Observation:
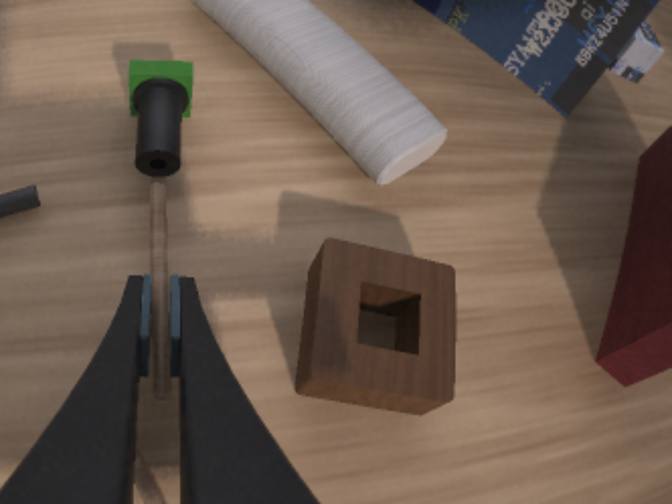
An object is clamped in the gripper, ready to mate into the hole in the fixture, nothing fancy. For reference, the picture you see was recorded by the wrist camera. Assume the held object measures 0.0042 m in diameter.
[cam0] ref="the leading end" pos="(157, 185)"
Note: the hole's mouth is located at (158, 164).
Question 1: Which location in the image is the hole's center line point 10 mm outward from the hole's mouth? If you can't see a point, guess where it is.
(156, 195)
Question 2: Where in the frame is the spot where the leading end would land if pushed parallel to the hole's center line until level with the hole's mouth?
(158, 169)
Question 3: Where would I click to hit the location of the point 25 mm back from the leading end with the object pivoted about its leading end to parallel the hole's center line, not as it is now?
(154, 269)
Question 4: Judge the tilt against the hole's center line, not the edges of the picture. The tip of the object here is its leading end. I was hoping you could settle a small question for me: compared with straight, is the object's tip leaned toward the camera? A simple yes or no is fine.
No
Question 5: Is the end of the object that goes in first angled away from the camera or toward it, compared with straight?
away
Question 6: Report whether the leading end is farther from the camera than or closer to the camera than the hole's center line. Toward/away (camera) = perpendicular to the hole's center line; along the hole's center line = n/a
farther
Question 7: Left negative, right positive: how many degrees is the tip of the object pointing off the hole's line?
-2.6°
